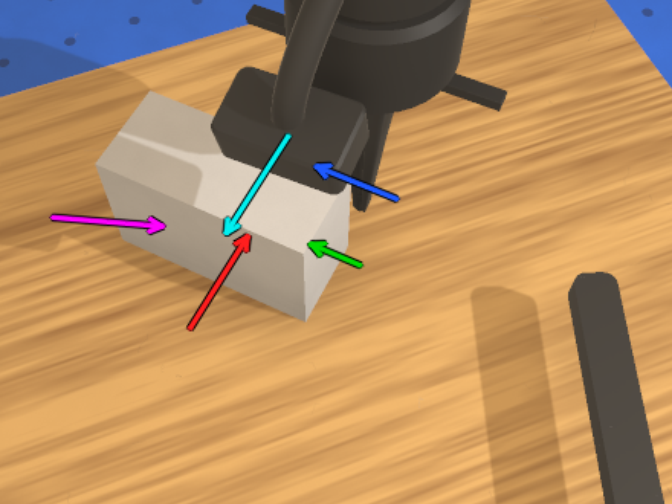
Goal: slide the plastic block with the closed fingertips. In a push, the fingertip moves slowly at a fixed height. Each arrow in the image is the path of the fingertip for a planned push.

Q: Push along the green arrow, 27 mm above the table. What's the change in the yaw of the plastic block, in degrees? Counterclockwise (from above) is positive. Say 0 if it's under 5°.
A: 0
